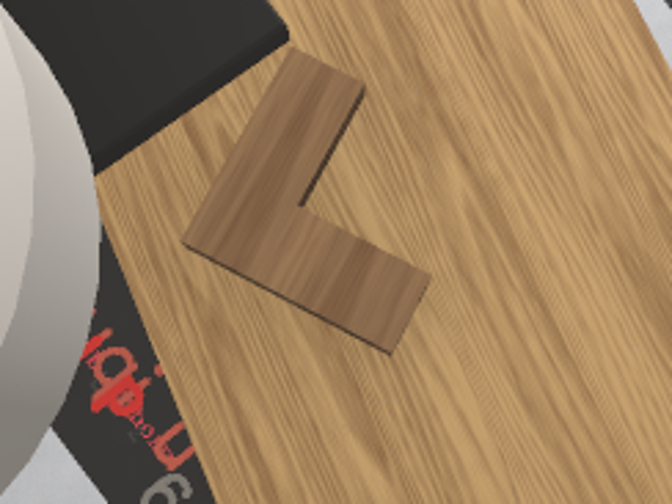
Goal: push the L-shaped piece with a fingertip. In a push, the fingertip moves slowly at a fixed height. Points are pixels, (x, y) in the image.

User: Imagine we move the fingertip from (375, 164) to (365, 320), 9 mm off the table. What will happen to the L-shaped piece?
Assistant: It slides, and turns clockwise by about 35° (seen from above).

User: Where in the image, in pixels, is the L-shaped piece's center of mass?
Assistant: (302, 211)

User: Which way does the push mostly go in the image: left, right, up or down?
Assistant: down
